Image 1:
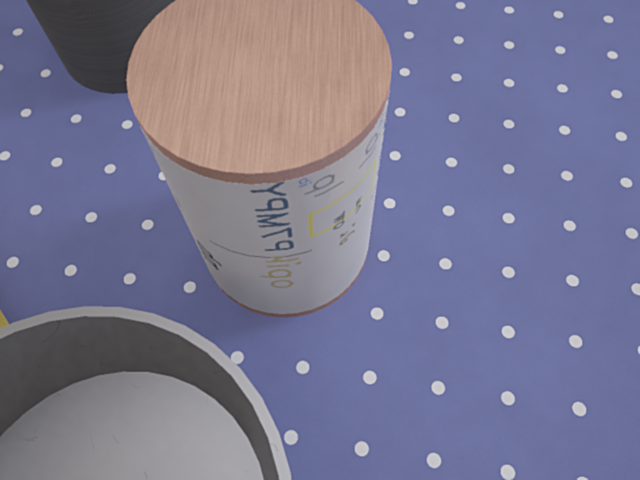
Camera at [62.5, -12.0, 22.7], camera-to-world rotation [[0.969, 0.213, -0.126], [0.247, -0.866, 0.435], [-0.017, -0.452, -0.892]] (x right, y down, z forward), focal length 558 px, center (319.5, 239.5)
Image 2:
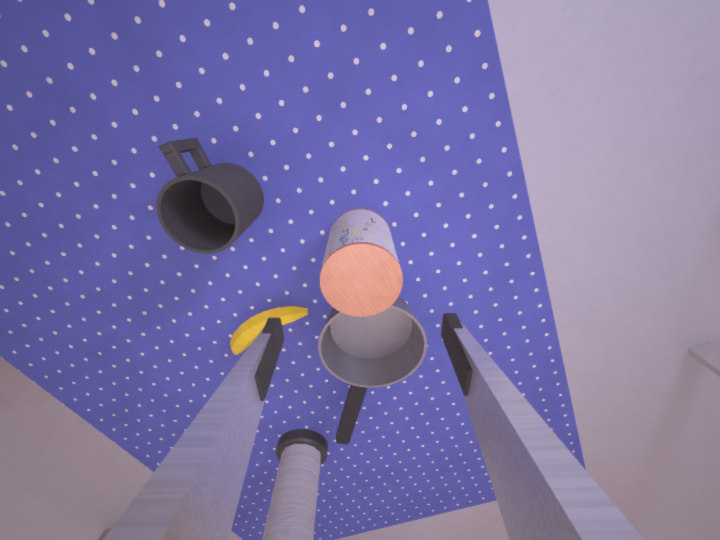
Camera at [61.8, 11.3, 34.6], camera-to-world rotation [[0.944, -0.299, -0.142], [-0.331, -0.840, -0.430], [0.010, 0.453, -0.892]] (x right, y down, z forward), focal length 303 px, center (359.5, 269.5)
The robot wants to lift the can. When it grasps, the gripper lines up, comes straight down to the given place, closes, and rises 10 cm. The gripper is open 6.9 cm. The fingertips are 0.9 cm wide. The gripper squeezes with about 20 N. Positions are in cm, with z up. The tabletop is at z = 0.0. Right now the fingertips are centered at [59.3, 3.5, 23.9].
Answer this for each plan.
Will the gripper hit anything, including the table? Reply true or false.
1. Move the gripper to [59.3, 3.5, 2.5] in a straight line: false
